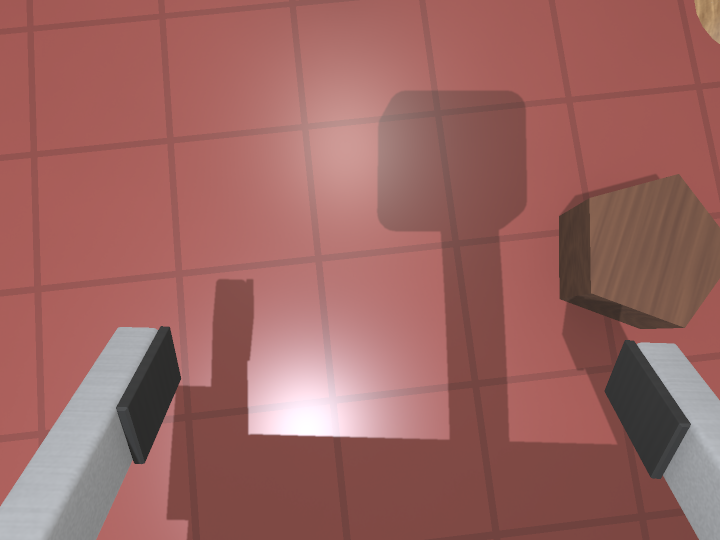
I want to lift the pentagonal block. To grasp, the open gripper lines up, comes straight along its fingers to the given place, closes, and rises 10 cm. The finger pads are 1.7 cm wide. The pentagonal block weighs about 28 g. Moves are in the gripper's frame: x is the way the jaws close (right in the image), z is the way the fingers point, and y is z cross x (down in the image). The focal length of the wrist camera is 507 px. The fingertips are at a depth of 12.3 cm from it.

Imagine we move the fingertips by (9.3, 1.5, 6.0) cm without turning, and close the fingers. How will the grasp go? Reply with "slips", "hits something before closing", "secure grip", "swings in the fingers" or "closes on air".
secure grip

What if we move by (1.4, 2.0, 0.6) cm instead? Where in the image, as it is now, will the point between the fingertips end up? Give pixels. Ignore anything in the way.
(440, 400)

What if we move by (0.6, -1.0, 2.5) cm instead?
(416, 268)
